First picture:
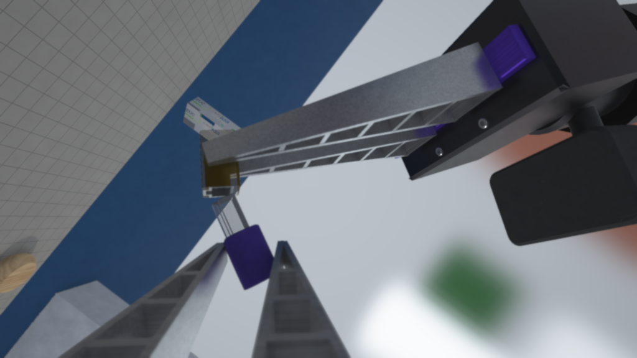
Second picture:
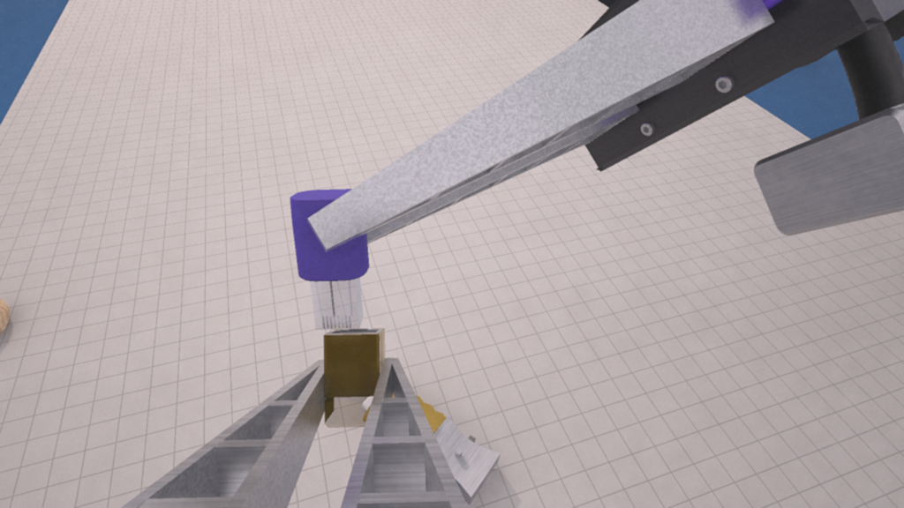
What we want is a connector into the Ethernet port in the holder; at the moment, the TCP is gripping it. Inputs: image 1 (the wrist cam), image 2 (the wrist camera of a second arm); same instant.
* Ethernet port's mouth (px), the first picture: (221, 191)
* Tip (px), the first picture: (224, 199)
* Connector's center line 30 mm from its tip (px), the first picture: (256, 268)
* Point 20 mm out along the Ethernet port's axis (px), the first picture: (224, 242)
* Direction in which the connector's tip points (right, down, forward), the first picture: [-0.44, -0.88, 0.16]
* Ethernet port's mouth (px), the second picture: (355, 331)
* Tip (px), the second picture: (340, 324)
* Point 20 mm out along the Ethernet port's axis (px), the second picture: (354, 258)
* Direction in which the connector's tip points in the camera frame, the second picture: [0.03, 0.95, 0.30]
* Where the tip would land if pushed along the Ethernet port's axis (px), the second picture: (340, 332)
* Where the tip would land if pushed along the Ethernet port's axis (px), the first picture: (224, 194)
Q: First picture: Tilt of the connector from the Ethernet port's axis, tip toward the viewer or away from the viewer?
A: Toward
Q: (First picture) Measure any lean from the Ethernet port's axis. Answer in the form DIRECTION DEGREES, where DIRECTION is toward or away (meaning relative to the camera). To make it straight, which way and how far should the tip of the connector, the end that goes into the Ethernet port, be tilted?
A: away 2
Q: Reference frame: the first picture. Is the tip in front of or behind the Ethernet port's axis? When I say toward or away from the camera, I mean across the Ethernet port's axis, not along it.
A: Behind
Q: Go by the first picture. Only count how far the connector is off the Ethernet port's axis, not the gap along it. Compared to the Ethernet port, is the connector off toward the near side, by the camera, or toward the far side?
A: Toward the far side, 4.0 mm.
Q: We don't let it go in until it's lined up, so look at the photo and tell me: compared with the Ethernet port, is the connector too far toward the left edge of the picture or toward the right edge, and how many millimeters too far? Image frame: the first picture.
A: Toward the right edge, 1.3 mm
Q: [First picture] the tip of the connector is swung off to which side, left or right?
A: left
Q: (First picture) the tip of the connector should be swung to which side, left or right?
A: right
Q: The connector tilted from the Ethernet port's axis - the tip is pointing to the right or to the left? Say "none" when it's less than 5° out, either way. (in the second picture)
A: none
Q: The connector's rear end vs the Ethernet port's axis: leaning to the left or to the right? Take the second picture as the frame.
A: Left
